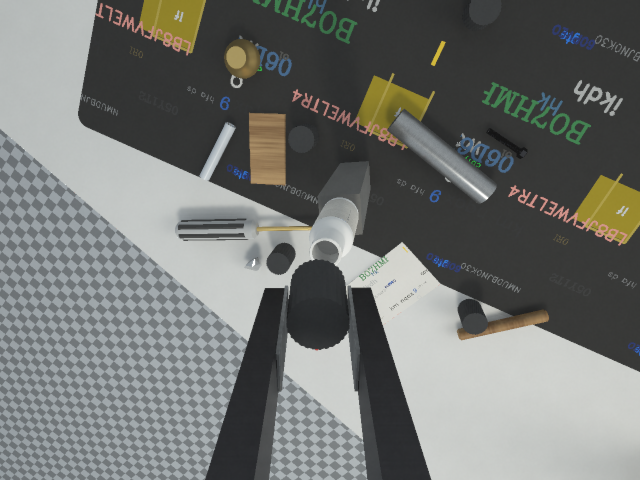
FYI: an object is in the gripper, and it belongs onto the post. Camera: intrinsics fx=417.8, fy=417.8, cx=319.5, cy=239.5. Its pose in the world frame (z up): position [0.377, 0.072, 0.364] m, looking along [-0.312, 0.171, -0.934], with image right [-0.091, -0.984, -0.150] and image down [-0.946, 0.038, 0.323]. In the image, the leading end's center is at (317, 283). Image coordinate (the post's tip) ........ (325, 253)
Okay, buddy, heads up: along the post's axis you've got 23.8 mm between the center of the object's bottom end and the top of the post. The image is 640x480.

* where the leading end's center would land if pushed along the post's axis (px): (326, 261)
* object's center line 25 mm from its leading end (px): (318, 320)
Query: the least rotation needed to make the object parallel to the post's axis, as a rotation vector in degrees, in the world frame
[-8, 6, 0]
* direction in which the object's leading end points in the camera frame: [-0.01, -0.41, 0.91]
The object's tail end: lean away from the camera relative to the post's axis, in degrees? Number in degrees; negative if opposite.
+2
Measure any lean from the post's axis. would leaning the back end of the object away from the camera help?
no
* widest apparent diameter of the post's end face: 33 px
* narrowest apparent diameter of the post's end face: 30 px
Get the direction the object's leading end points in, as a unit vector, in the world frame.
[0.11, 0.15, -0.98]
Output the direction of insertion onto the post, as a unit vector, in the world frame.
[0.00, 0.00, -1.00]
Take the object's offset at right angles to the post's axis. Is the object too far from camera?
Yes
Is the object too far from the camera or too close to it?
Too far from the camera, by 3.3 mm.
